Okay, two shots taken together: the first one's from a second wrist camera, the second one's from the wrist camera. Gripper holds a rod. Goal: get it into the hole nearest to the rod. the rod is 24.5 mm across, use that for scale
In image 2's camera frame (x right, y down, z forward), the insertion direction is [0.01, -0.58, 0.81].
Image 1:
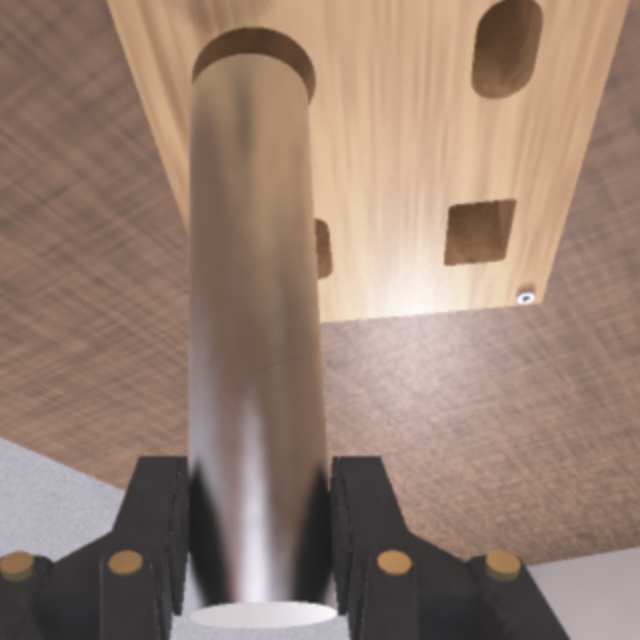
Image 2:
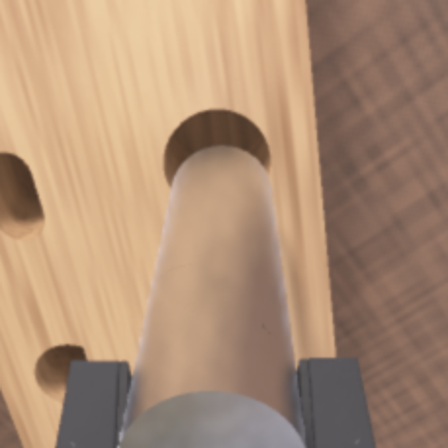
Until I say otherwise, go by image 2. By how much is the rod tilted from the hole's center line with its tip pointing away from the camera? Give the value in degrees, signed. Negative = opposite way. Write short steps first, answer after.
Tip at (221, 197)
50 mm back along its center line: (218, 284)
If it were straight, that would be at (225, 298)
The difference has a component of 14.3 px towards the camera
At about 4.71 px/mm, that's 14.3 / 4.71 = 3.0 mm
Its back end leans asin(3.0 / 50) = 3° that way, so its tip points away from the camera
Final answer: +3
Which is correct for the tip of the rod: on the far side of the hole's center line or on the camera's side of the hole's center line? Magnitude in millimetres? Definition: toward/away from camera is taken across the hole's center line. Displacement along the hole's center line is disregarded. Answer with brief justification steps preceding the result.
Image 2: tip at (221, 197), hole at (216, 164)
Image 1: tip at (248, 104), hole at (253, 84)
Let g be the gap along the axis, d the offset away from image 2's camera, and s the offset to the right in image 2
s ≈ 0.9 mm
In image 2 it looks 7.7 mm out along the axis: 0.34 g + 0.94 d - 0.01 s = 7.7
In image 1 it looks 3.6 mm out along the axis: 0.65 g - 0.76 d + 0.03 s = 3.6
Solving: g = 10.6 mm, d = 4.4 mm
Final answer: far side, 4.4 mm
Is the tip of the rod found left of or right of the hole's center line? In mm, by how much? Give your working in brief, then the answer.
Tip at (221, 197), hole at (216, 164)
Gap along the axis ≈ 10.6 mm
Pushed straight in, it lands at (220, 180)
Its miss has a component of 3.4 px right
Scale that way ≈ 3.99 px/mm
Offset = 3.4 / 3.99 = 0.9 mm
Final answer: right, 0.9 mm
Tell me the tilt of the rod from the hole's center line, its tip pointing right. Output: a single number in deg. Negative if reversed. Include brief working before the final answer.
Tip at (221, 197)
50 mm back along its center line: (218, 284)
If it were straight, that would be at (225, 298)
The difference has a component of 6.5 px left
At about 5.3 px/mm, that's 6.5 / 5.3 = 1.2 mm
Its back end leans asin(1.2 / 50) = 1° that way, so its tip points right
Final answer: +1
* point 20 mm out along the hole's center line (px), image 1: (253, 156)
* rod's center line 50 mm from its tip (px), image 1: (254, 317)
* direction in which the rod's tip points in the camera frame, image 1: [-0.03, -0.96, 0.29]
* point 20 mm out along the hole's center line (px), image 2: (217, 194)
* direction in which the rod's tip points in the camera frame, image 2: [0.03, -0.53, 0.85]
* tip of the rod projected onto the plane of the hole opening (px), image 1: (248, 66)
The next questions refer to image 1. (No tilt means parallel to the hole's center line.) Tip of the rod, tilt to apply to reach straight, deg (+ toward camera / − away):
-3°
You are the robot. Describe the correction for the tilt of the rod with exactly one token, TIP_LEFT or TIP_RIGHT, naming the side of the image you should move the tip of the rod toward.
TIP_RIGHT
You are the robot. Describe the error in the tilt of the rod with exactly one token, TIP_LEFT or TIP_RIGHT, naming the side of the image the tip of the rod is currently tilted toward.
TIP_LEFT
